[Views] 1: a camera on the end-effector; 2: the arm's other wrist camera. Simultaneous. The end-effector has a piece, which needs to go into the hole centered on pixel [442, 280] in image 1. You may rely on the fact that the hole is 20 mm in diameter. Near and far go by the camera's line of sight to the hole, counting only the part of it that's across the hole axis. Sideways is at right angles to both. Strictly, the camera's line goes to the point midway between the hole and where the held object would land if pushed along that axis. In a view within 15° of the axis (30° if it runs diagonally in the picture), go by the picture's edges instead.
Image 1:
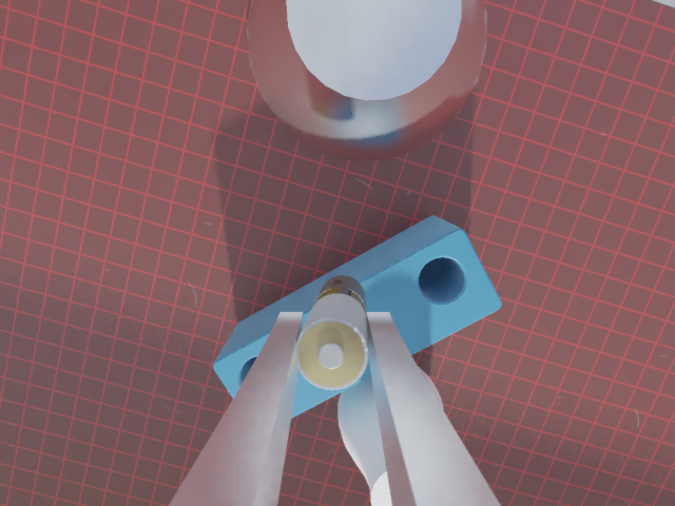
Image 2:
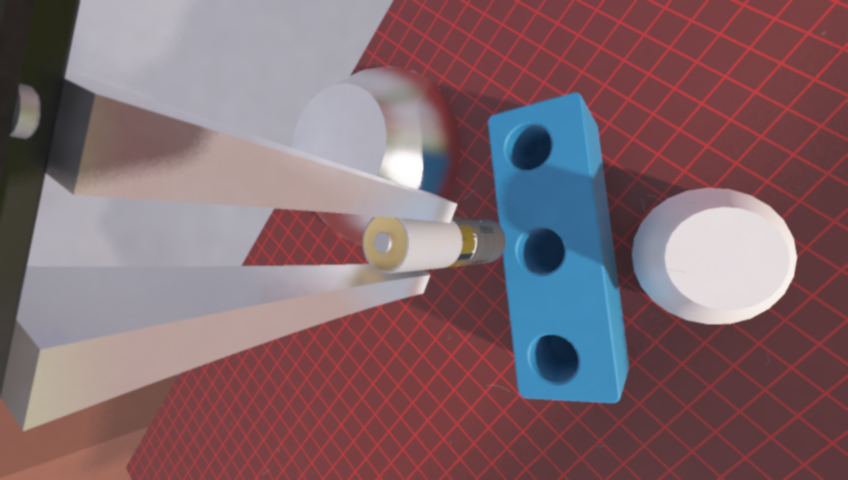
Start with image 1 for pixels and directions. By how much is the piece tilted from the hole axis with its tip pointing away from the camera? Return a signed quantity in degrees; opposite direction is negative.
6
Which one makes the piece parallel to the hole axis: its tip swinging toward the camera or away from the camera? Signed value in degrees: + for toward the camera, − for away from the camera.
6
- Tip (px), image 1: (342, 297)
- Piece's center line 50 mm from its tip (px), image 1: (334, 336)
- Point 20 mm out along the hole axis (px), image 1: (455, 294)
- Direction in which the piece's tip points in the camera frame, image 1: [0.06, -0.09, 0.99]
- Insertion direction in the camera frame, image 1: [0.00, -0.18, 0.98]
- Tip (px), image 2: (485, 241)
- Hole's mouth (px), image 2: (527, 146)
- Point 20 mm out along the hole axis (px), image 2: (513, 136)
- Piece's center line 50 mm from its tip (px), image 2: (414, 242)
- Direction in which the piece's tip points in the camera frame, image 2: [0.58, -0.01, 0.82]
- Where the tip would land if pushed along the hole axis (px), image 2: (497, 241)
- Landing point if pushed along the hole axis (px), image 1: (341, 287)
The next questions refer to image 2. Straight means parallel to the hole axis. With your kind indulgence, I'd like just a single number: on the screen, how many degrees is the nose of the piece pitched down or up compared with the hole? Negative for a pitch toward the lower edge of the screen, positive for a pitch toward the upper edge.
+3°
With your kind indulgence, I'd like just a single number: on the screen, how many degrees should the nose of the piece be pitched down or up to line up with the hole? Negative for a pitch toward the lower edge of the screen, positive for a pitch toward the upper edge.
-3°
